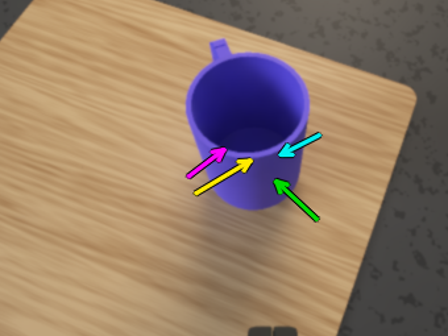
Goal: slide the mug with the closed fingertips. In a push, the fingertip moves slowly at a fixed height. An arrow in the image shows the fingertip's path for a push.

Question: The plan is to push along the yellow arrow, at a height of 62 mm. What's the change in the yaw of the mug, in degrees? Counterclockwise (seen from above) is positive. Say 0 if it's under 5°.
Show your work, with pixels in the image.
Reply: The push goes from (196, 193) to (250, 160).
In the image, it goes mostly right.
The center of mass is at (249, 137). Projected to the push's height, it's at (247, 123).
The push's line passes below the center of mass.
Pushing right, below the center of mass, turns it counterclockwise.
Answer: 20
